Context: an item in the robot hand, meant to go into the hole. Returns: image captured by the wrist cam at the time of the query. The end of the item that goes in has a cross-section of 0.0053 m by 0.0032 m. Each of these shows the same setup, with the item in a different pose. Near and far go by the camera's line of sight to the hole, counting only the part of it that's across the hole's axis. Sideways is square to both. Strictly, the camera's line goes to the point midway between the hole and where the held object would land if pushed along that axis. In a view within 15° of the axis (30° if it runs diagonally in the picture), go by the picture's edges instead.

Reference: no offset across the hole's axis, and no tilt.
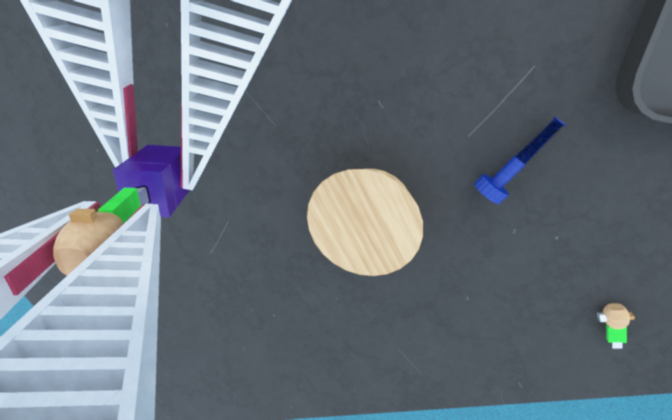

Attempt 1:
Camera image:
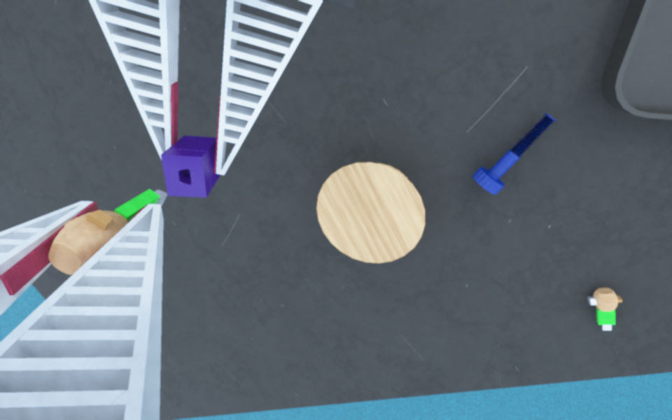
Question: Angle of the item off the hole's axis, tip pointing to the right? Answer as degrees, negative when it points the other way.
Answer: +10
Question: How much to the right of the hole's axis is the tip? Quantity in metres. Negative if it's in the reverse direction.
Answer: -0.0015

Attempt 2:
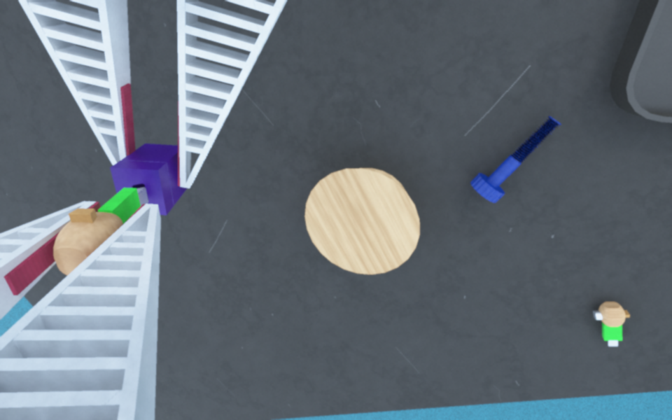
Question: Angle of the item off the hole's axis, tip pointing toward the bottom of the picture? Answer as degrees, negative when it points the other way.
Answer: 0
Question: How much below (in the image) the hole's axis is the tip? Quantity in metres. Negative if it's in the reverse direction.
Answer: +0.0009
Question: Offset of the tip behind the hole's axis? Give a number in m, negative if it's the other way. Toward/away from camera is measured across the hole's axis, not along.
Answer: -0.0010

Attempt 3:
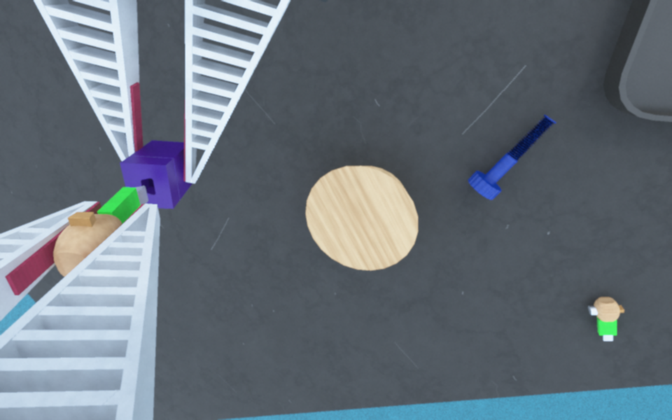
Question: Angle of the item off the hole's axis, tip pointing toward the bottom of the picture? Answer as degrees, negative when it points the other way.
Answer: -2
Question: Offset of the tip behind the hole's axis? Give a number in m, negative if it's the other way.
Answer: -0.0014

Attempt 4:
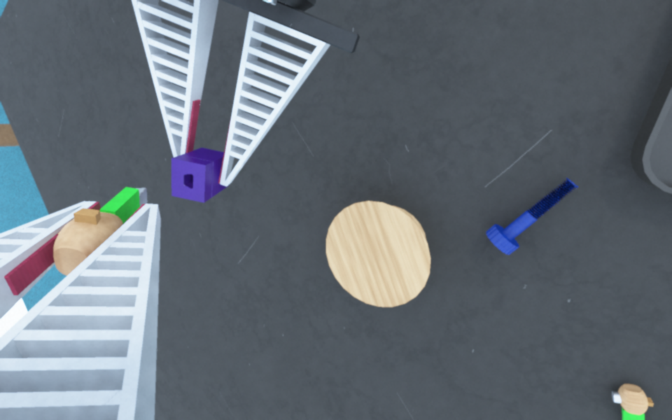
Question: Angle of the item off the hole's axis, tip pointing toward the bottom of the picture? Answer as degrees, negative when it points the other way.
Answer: -12
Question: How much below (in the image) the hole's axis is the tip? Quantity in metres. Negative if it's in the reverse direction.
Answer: -0.0027
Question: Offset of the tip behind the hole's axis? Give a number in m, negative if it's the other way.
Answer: -0.0030

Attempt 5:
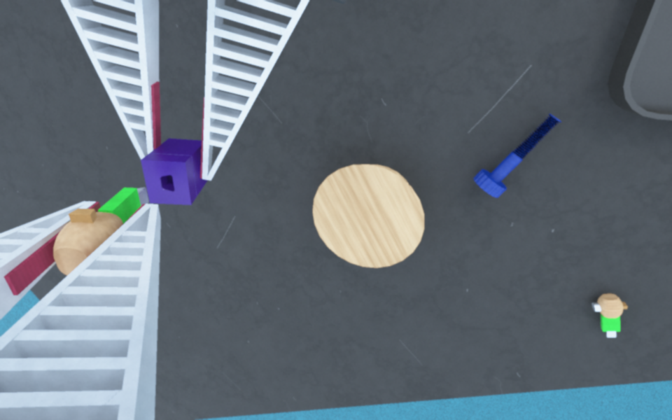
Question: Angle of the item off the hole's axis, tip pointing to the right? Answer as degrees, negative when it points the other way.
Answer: 0
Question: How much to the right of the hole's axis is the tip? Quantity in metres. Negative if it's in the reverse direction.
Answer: -0.0029
